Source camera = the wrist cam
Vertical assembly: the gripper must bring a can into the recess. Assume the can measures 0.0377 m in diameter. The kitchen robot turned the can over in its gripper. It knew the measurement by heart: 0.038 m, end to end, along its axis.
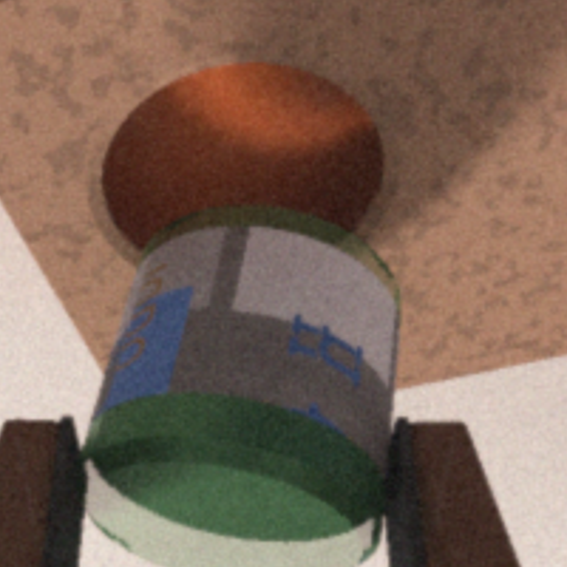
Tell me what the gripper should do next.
Tilt the can's tail end 15° right and 2° toward the camera, pivoting on its leading end. Shift the can 2 mm left and 11 mm toward the camera. Then guide it straight in.
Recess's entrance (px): [244, 189]
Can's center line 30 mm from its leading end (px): [233, 472]
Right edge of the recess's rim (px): [385, 168]
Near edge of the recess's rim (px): [226, 69]
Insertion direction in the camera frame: [-0.07, -0.76, 0.65]
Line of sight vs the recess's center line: 42°
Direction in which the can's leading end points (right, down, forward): [0.18, -0.79, 0.58]
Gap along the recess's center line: 10 mm
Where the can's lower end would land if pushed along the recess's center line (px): [262, 240]
